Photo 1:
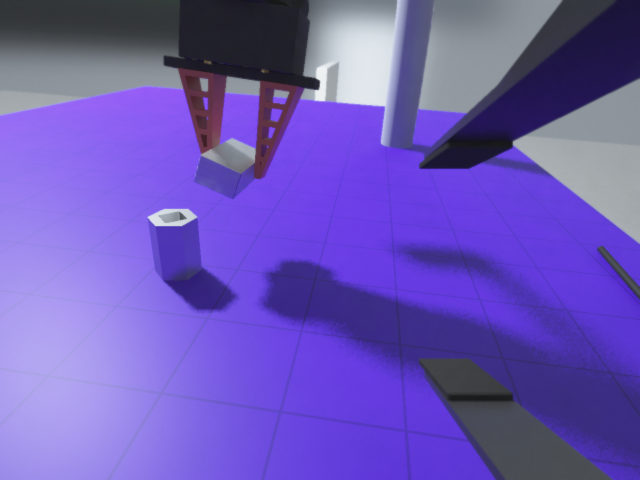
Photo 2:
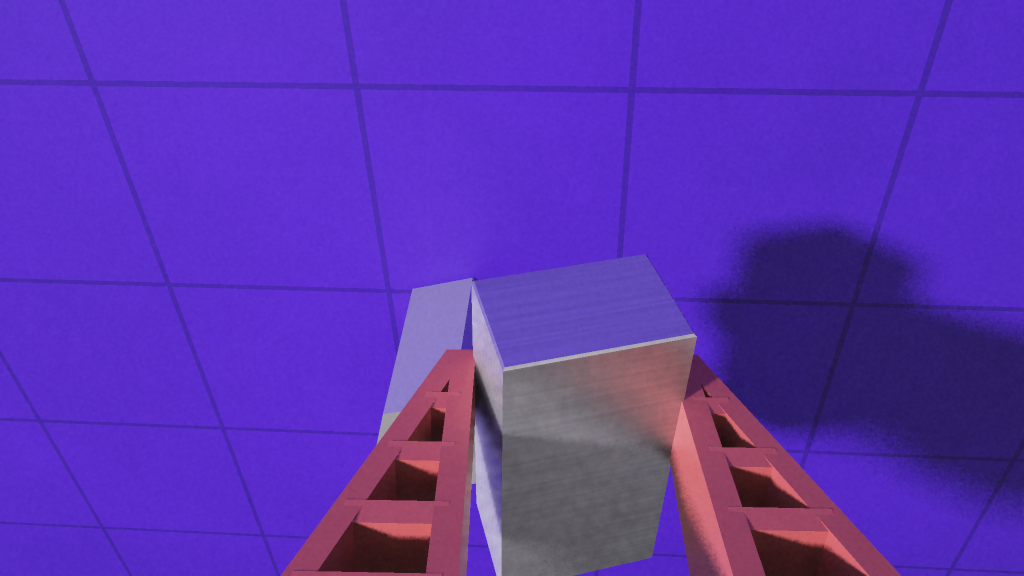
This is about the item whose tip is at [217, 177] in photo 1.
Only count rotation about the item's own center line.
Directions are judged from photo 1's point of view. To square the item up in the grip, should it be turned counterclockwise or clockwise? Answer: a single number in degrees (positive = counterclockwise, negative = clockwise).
15
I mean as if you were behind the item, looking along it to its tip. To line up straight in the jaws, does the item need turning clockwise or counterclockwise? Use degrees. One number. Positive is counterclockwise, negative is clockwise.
-15
